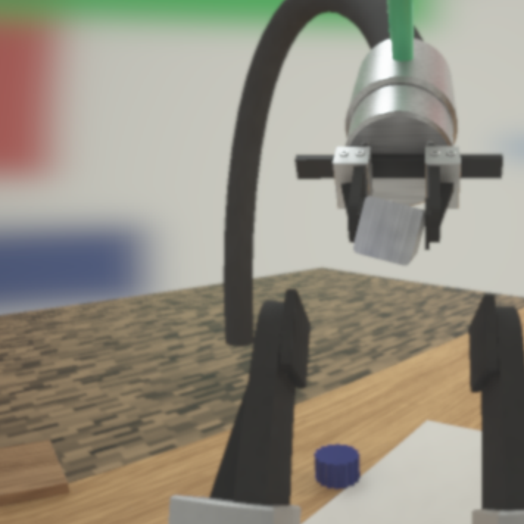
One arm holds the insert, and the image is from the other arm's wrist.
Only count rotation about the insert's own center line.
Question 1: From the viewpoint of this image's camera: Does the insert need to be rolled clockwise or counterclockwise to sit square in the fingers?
counterclockwise

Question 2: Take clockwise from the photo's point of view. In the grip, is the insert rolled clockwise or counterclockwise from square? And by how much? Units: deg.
clockwise, 14.3°

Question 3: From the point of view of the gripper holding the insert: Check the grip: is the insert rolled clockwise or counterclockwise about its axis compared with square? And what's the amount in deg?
counterclockwise, 14.3°

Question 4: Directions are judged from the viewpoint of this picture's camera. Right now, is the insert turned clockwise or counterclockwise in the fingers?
clockwise

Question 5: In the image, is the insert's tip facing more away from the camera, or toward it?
toward
